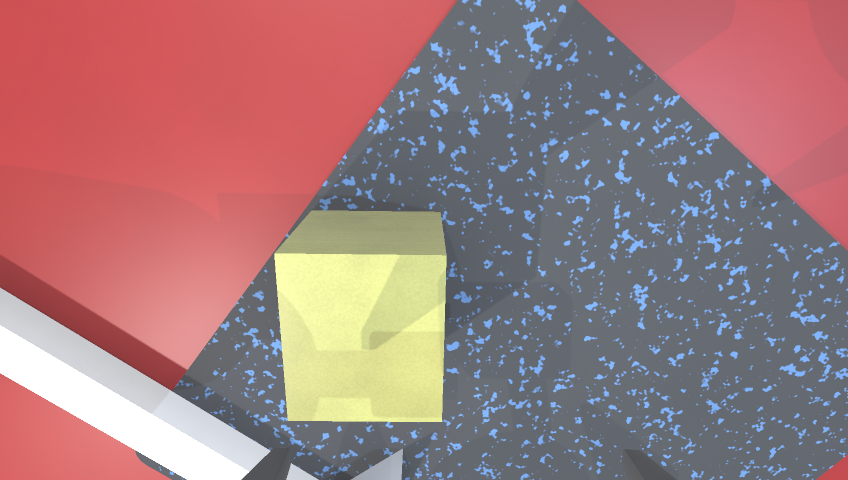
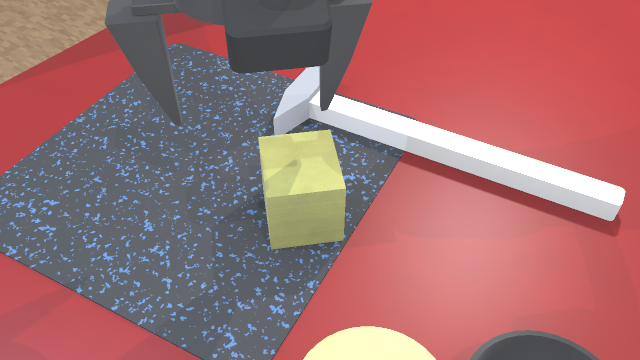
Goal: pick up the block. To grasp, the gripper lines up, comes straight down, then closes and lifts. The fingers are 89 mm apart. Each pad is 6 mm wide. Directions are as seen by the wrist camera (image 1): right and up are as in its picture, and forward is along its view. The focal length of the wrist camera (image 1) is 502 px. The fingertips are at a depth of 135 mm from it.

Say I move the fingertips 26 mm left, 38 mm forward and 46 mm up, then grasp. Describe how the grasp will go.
It's held firmly, and lifts cleanly.
